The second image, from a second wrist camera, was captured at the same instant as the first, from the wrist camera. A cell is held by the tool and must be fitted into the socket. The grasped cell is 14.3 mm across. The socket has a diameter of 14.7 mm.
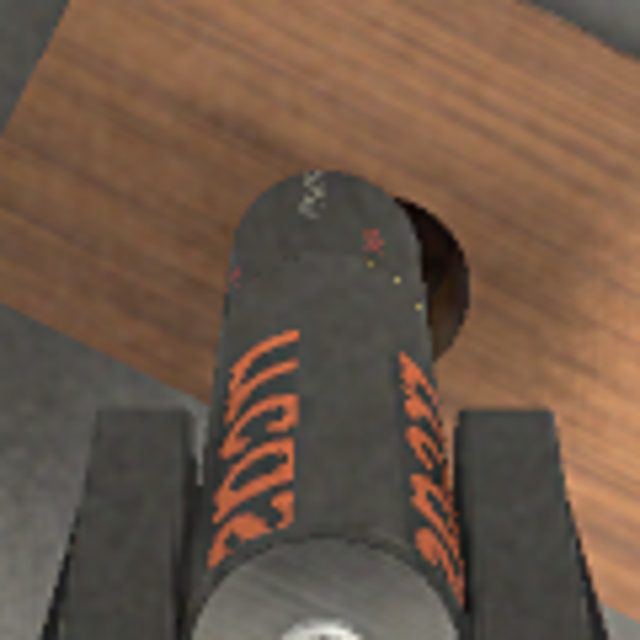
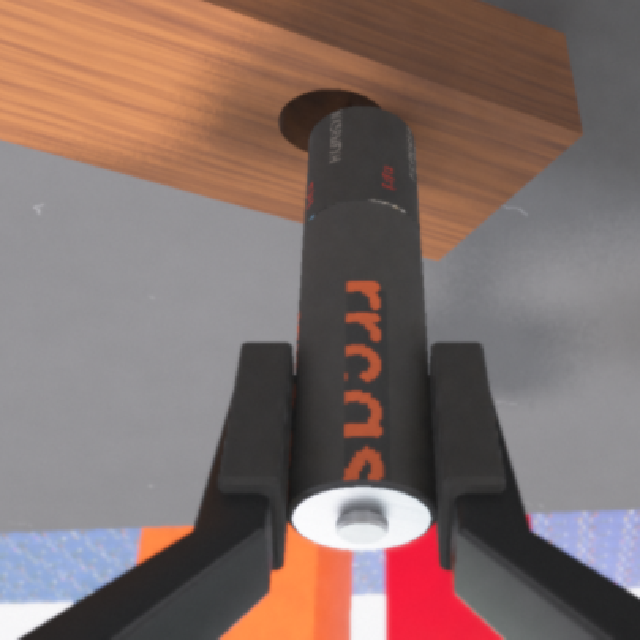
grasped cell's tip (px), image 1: [324, 258]
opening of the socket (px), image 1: [374, 289]
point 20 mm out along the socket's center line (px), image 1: [387, 369]
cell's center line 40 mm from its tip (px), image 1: [324, 546]
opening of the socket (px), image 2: [333, 124]
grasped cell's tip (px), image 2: [361, 143]
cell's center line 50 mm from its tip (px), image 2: [361, 519]
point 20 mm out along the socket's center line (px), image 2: [327, 256]
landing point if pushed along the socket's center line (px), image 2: [361, 136]
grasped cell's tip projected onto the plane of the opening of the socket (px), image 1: [324, 254]
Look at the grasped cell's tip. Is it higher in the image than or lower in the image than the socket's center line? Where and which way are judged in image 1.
higher
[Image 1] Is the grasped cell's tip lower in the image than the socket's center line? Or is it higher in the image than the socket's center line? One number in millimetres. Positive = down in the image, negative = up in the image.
-2.7
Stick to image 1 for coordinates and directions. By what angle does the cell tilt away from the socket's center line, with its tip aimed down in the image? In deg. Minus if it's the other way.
-8.5
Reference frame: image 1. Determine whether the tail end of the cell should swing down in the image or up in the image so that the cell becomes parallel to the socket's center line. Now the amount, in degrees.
up, 8.5 degrees
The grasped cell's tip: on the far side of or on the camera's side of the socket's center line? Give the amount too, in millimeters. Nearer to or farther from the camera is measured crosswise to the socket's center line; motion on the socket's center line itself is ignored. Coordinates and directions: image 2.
far side, 2.6 mm
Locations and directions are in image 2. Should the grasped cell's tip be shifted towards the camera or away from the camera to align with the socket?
towards
